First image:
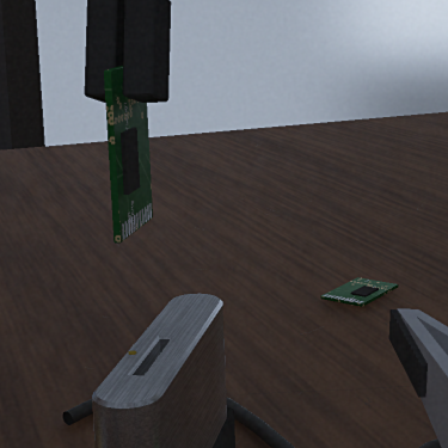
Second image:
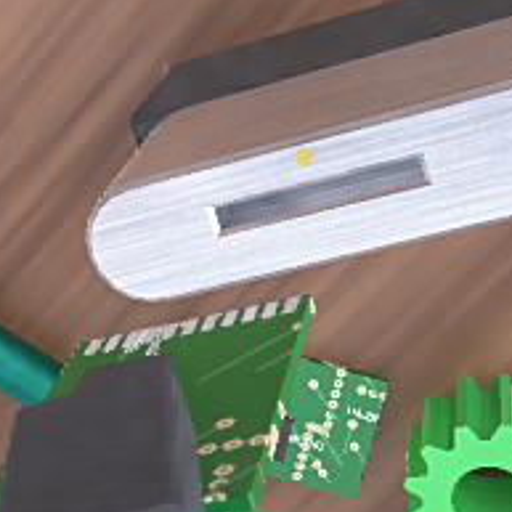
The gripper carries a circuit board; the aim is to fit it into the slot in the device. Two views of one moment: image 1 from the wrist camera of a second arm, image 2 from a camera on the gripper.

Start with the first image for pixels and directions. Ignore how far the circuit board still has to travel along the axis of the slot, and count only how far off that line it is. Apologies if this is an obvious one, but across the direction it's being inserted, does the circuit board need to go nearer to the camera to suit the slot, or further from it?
further
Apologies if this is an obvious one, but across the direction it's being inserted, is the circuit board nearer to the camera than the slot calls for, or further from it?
nearer
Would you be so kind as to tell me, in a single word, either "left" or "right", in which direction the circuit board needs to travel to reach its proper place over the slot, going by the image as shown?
right
